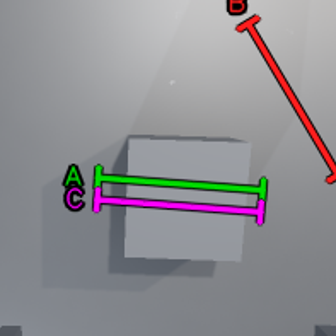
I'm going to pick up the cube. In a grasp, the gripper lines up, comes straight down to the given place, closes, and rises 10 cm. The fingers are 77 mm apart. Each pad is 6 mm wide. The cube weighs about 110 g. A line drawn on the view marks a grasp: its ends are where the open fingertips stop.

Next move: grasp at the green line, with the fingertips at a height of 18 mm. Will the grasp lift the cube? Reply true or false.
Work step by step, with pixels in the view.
Open fingertips: [98, 177] and [262, 190]
Way in: clear.
The fingers overlap it by 32 mm from their tips.
Width at the pads: 49 mm
Once gripped, the pads press on it head-on.
Weight: about 110 g
Center of mass: [180, 193], 4 mm horizontally from the middle of where it's gripped
The pads can hold that.
Answer: true
